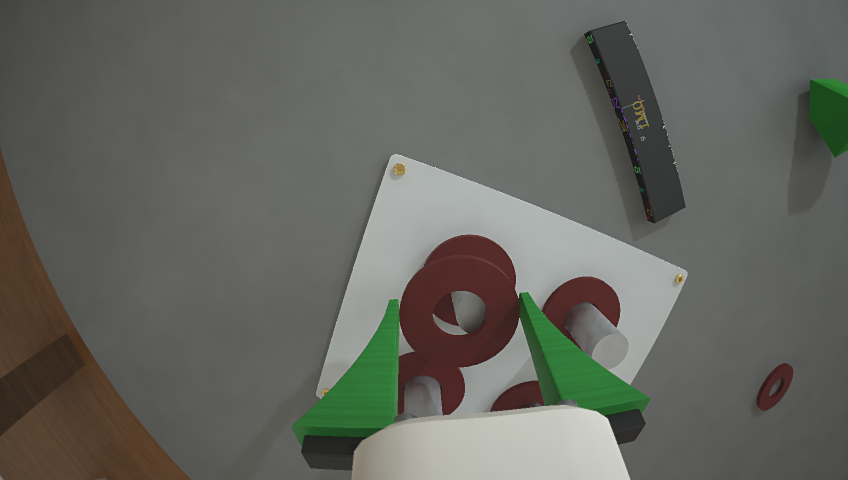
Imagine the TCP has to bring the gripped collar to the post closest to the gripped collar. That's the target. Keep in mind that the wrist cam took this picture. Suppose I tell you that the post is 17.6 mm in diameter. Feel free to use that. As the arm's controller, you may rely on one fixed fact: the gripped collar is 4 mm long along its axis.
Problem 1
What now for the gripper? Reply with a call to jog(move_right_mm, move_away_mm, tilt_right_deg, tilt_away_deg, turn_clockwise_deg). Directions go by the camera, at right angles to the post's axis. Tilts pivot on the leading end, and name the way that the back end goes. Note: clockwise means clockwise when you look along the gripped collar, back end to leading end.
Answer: jog(6.9, 3.7, 1, 0, 0)
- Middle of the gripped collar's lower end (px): [459, 311]
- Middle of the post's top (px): [480, 313]
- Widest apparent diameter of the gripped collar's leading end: 117 px
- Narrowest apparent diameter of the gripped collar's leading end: 106 px
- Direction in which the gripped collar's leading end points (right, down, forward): [0.01, -0.24, 0.97]
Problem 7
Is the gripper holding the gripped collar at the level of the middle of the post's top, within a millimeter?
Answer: Yes
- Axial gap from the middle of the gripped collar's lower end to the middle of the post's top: 1 mm
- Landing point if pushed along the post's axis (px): [459, 310]
